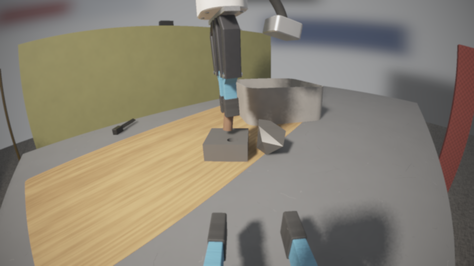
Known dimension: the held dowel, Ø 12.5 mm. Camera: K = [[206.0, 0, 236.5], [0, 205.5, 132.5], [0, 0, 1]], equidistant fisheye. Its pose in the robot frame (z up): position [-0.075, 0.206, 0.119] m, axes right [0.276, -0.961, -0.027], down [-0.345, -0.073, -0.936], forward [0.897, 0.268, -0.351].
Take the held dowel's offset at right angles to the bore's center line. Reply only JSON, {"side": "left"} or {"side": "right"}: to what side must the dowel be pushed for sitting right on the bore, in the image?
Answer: {"side": "right"}
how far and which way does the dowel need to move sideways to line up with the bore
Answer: 5.5 mm right
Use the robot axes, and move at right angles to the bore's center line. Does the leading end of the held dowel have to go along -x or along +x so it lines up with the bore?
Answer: -x
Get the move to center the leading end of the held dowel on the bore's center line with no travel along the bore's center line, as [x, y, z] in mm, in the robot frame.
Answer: [-15.6, -11.1, 0.0]
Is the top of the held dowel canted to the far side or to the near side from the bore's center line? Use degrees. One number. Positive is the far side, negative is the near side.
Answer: 4
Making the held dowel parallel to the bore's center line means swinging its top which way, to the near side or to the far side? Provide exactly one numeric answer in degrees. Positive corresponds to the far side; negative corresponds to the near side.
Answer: -4
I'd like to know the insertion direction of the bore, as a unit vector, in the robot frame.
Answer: [0.00, 0.00, -1.00]
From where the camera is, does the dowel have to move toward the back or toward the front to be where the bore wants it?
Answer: front
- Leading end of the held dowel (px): (227, 129)
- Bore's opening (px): (232, 139)
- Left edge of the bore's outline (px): (227, 140)
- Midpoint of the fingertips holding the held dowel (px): (229, 113)
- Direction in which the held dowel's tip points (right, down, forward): [-0.08, 0.96, 0.28]
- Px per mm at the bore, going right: 0.8
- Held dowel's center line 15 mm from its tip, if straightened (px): (227, 118)
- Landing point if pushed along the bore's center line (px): (227, 134)
